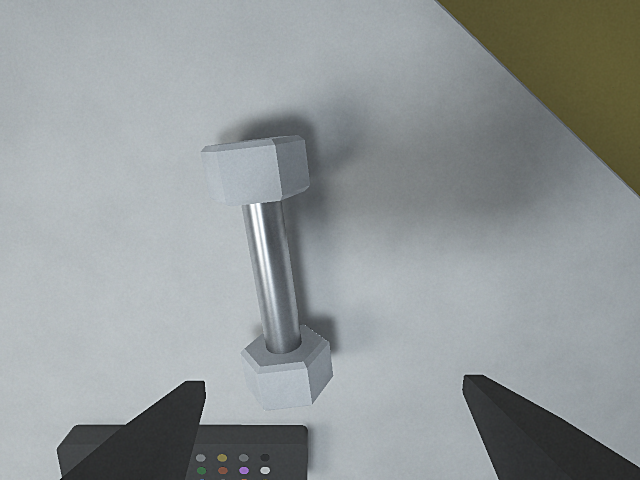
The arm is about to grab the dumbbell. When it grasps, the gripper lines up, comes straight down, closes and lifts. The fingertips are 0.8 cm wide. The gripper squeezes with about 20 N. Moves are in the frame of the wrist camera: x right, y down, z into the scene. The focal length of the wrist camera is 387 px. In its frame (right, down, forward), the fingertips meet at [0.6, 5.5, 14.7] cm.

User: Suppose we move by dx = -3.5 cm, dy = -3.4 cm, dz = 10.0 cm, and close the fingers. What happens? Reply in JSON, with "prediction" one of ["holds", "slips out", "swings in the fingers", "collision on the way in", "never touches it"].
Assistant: {"prediction": "holds"}

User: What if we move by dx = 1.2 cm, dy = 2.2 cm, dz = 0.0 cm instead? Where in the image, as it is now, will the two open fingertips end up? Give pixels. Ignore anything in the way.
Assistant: [238, 447] and [495, 440]

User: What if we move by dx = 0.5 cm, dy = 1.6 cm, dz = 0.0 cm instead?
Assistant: [217, 431] and [475, 425]

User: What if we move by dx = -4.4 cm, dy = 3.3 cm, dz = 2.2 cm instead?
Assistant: [117, 445] and [343, 439]

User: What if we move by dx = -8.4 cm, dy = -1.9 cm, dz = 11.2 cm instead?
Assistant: [129, 295] and [277, 293]

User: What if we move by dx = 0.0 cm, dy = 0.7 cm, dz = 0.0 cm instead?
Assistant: [205, 406] and [462, 400]

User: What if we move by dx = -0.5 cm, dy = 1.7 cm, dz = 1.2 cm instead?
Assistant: [201, 418] and [440, 412]
